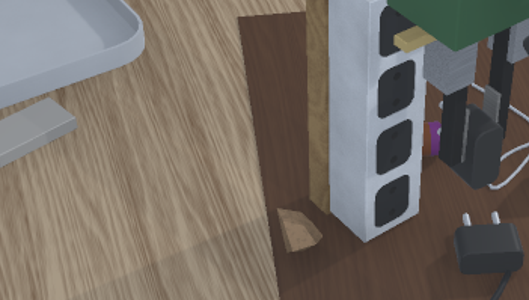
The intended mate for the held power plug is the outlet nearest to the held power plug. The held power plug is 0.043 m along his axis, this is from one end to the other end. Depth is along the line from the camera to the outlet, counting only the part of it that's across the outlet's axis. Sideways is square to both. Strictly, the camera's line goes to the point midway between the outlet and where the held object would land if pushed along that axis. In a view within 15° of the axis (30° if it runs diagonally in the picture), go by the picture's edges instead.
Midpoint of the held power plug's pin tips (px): (440, 117)
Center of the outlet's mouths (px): (396, 89)
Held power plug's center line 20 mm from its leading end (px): (462, 136)
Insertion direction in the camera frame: [-0.64, -0.46, 0.61]
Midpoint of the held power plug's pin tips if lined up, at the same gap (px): (440, 122)
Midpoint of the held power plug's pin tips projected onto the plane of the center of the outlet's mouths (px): (396, 83)
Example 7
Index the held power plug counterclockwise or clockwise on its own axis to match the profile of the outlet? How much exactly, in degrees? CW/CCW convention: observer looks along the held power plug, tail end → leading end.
0 degrees
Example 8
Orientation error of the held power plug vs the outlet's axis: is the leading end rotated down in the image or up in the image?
Up
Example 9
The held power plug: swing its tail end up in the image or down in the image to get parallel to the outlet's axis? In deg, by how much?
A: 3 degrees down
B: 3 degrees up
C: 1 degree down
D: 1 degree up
B
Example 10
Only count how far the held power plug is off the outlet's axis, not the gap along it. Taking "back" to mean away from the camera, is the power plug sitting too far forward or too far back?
too far forward
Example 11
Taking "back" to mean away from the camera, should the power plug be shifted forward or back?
back
